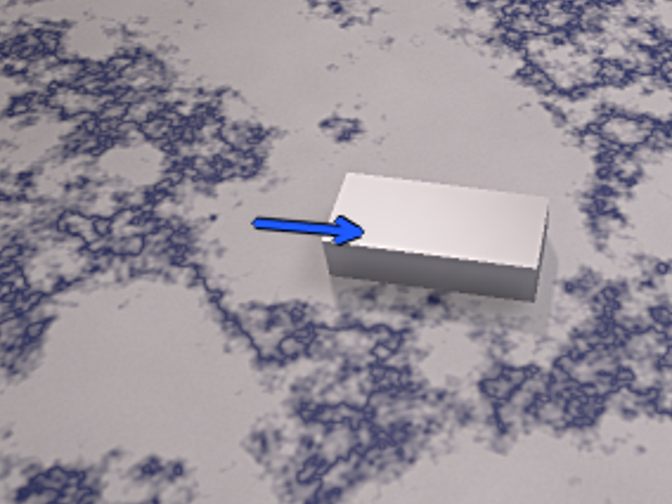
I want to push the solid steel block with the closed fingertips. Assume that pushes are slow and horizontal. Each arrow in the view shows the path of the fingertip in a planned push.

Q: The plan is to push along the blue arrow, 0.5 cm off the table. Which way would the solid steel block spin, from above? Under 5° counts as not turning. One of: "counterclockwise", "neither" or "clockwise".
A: neither

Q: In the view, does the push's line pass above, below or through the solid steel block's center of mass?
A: Through it

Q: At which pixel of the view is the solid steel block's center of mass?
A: (439, 236)

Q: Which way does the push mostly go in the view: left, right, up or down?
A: right

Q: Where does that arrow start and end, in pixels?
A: From (257, 223) to (357, 232)
